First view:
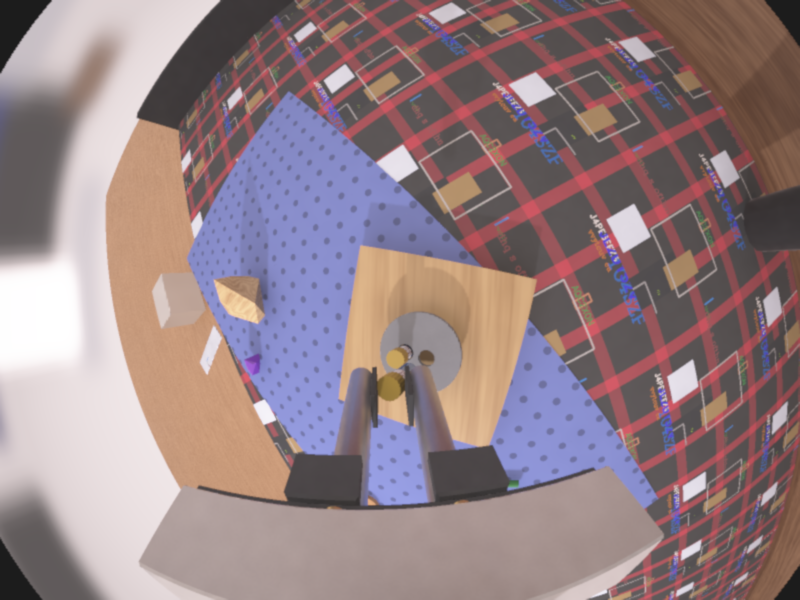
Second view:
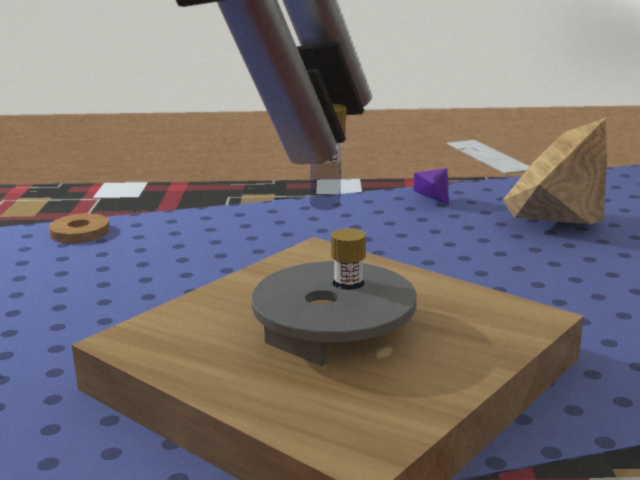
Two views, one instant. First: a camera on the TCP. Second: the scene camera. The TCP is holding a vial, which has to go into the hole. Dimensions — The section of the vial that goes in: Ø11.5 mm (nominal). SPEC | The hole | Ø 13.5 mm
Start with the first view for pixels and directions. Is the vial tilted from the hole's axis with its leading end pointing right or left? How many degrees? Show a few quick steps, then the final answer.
Leading end at (409, 370)
30 mm back along its center line: (393, 384)
If it were straight, that would be at (391, 386)
The difference has a component of 1.6 px right
At about 1.68 px/mm, that's 1.6 / 1.68 = 1.0 mm
Its rear end leans asin(1.0 / 30) = 2° that way, so its leading end points left
=> 2 deg left
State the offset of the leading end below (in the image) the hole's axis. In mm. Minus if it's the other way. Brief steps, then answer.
Leading end at (409, 370), hole at (426, 358)
Gap along the axis ≈ 39.5 mm
Pushed straight in, it lands at (426, 355)
Its miss has a component of 2.7 px up in the image
Scale that way ≈ 1.24 px/mm
Offset = 2.7 / 1.24 = 2.2 mm
=> -2.2
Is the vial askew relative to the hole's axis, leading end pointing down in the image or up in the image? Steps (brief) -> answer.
Leading end at (409, 370)
30 mm back along its center line: (393, 384)
If it were straight, that would be at (391, 386)
The difference has a component of 2.6 px up in the image
At about 1.66 px/mm, that's 2.6 / 1.66 = 1.6 mm
Its rear end leans asin(1.6 / 30) = 3° that way, so its leading end points down in the image
=> down
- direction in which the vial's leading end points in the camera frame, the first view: [0.30, -0.04, 0.95]
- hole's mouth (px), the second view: (321, 297)
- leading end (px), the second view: (325, 205)
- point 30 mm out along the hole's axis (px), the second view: (320, 227)
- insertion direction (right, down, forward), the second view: [0.01, 0.93, 0.37]
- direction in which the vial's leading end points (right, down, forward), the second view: [-0.02, 0.91, 0.41]
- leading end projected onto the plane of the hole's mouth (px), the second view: (326, 298)
